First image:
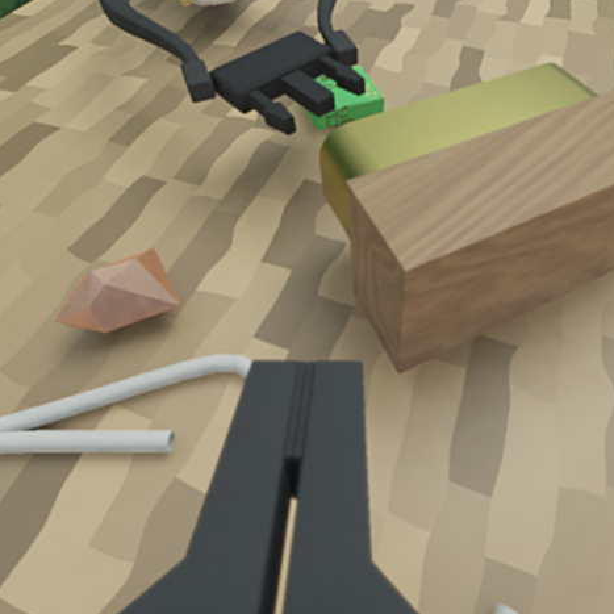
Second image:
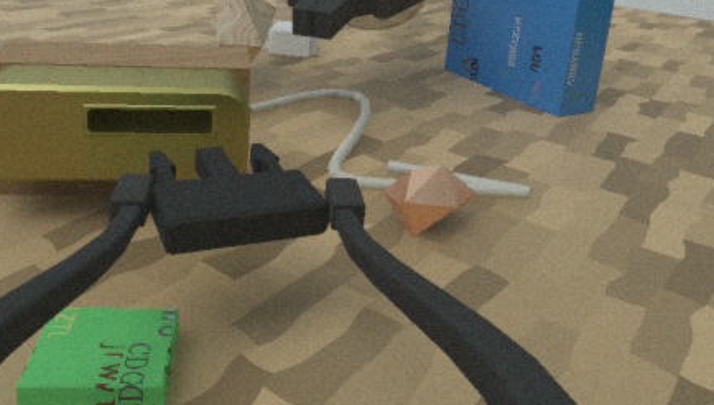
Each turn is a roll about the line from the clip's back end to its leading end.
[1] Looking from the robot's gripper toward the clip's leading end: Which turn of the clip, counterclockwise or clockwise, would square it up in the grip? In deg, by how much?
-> 2° counterclockwise
